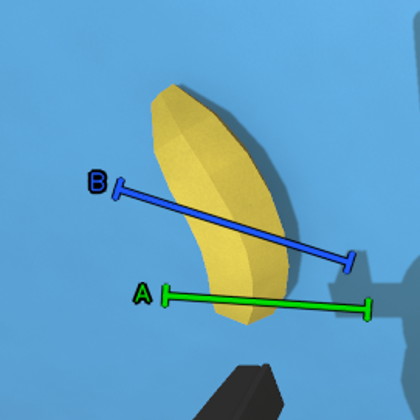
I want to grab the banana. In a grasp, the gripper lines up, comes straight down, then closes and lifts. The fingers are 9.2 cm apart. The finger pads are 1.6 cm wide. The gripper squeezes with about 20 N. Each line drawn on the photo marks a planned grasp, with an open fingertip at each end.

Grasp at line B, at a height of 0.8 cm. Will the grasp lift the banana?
Yes.
